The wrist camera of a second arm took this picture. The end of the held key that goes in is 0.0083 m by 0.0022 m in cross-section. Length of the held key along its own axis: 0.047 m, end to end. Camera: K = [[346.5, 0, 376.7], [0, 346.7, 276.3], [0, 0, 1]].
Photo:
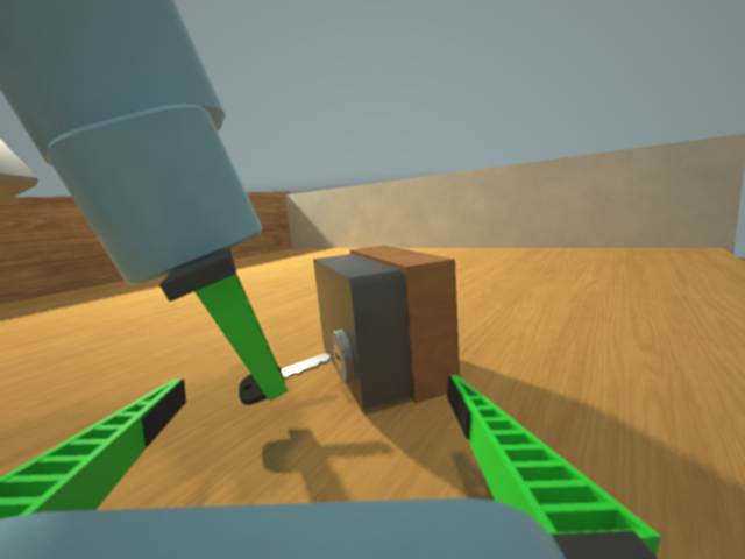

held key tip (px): (330, 357)

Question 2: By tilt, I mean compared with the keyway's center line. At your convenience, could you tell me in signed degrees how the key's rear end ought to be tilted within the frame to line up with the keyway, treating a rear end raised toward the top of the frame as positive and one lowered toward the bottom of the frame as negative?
+8°
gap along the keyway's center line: 5 mm

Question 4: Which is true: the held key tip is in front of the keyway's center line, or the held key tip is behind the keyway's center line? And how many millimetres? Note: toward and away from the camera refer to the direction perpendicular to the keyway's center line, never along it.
Unclear from this view: somewhere between 11 mm in front and 3 mm behind. A closer look or another angle would help.

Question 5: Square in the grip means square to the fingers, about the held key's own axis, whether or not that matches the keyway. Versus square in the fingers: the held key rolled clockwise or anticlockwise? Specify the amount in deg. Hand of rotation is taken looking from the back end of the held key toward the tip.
Hard to tell from this view: somewhere between 18 deg clockwise and 17 deg anticlockwise. A closer look or another angle would help.

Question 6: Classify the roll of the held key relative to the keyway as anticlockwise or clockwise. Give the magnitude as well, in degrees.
Can't tell exactly from this view: probably between 14 deg clockwise and 20 deg anticlockwise. A closer look or another angle would help.
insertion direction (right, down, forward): [0.93, -0.15, 0.34]

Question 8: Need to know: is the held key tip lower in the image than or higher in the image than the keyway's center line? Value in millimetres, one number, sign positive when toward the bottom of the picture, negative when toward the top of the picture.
-1

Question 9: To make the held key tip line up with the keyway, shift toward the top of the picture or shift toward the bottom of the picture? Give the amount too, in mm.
1 mm down
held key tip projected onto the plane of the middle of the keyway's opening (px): (338, 355)

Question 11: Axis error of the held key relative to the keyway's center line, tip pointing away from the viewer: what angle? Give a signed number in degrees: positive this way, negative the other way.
-8
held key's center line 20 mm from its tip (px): (293, 371)
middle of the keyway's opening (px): (338, 357)
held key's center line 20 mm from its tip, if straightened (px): (291, 366)
